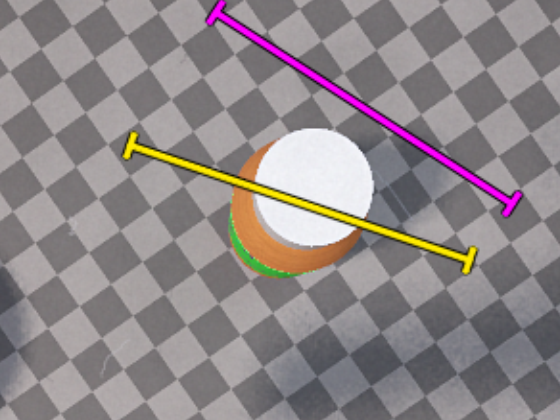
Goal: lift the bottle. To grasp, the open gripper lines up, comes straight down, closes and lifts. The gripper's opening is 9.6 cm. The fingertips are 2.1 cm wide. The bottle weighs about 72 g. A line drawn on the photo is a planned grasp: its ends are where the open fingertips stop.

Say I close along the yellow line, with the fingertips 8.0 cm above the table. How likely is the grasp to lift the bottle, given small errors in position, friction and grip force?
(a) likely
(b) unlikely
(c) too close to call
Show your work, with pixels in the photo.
Open fingertips: [130, 145] and [469, 260]
Way in: clear.
The fingers overlap it by 2.2 cm from their tips.
Width at the pads: 3.0 cm
Once gripped, the pads press on it about 20° from head-on.
Weight: about 72 g
Center of mass: [291, 214], 0.1 cm horizontally from the middle of where it's gripped
The pads can hold that.
Answer: a
